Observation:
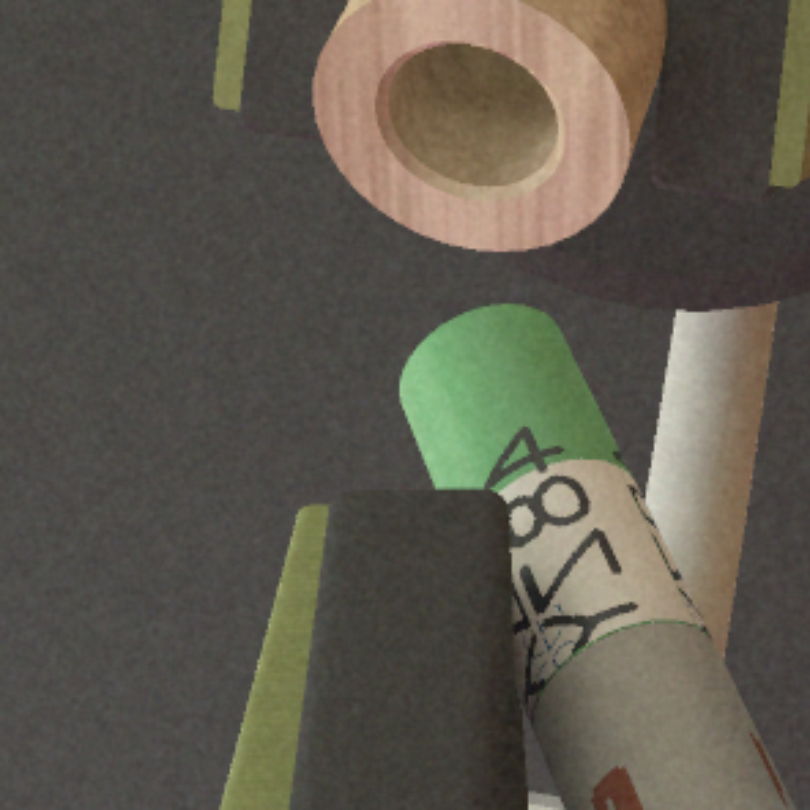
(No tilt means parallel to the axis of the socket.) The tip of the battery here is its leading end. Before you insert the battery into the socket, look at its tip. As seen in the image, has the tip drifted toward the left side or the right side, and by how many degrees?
The left side, 32 degrees
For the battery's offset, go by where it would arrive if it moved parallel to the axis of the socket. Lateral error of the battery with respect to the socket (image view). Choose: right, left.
Right
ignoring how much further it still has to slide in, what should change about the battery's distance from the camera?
make it farther
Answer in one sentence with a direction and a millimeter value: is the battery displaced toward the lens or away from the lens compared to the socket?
It is displaced 2 mm toward the lens.
